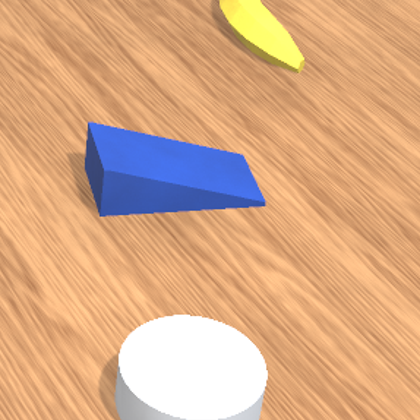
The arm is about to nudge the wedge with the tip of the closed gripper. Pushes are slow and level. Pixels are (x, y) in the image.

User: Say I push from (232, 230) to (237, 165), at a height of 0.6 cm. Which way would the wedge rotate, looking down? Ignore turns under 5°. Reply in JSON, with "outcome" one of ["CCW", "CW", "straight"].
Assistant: {"outcome": "CCW"}
